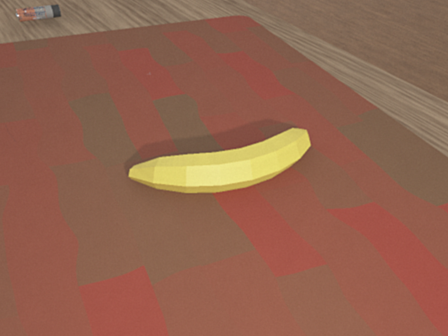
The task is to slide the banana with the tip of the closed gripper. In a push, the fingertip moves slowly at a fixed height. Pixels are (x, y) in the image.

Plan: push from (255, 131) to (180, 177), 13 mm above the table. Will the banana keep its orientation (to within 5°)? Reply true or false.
false
